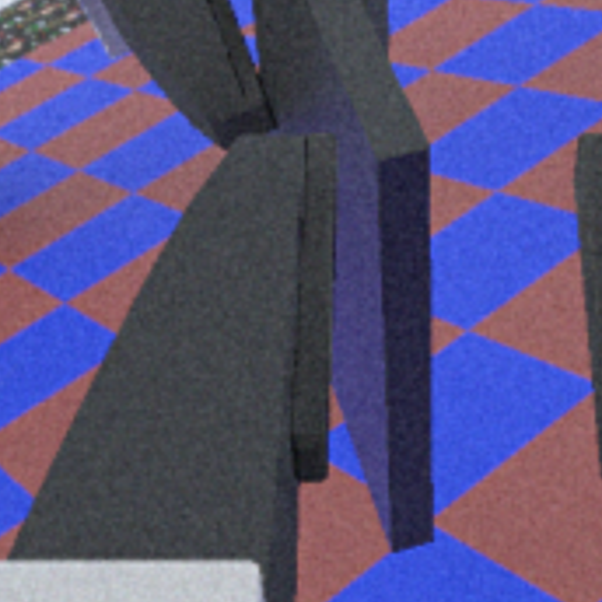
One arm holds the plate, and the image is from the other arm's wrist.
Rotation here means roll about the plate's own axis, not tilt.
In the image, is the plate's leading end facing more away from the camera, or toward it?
Toward

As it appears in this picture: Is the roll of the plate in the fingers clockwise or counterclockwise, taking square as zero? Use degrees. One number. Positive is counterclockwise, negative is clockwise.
-14
